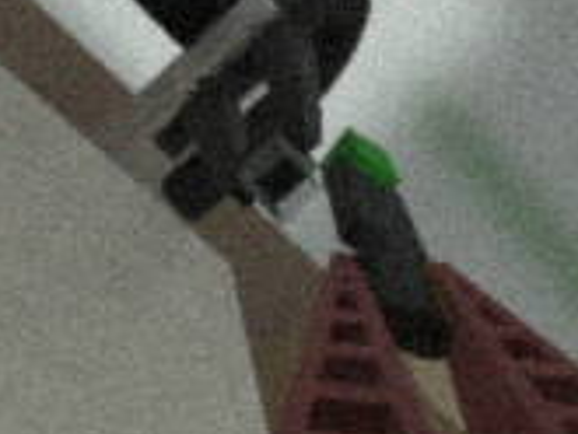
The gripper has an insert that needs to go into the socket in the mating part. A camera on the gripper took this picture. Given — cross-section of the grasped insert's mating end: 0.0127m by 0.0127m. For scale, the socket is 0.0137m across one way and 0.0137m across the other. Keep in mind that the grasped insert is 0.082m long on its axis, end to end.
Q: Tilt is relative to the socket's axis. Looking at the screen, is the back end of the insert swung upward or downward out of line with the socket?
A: downward

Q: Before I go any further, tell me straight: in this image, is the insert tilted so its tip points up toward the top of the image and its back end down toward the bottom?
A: Yes

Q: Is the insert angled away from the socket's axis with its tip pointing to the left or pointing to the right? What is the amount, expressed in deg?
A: right, 7°

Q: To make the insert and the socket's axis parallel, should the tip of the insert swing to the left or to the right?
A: left

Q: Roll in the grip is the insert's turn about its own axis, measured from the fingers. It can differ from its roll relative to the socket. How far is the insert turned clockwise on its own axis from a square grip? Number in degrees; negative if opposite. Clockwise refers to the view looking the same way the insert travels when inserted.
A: 28

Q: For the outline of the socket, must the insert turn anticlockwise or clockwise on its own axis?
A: clockwise

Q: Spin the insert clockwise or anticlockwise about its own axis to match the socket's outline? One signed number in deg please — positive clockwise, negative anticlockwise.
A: 13

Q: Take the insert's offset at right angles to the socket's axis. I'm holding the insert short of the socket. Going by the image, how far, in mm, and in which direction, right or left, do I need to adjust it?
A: 15 mm, left

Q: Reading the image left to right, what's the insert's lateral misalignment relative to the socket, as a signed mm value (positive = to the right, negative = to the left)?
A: +15 mm

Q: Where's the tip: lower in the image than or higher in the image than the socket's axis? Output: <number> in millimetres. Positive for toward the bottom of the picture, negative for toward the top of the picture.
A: -14

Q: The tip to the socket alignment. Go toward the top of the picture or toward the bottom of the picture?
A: down
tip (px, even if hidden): (352, 157)
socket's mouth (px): (284, 187)
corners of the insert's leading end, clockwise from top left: (347, 127), (384, 151), (356, 187), (320, 163)
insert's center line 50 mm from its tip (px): (382, 244)
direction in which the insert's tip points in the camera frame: [0.00, -0.38, 0.92]
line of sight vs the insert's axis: 22°
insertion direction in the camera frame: [-0.12, -0.32, 0.94]

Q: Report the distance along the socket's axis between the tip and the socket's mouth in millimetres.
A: Unclear at this size: about 0 to 22 mm. A closer look would help.
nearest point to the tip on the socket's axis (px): (295, 209)
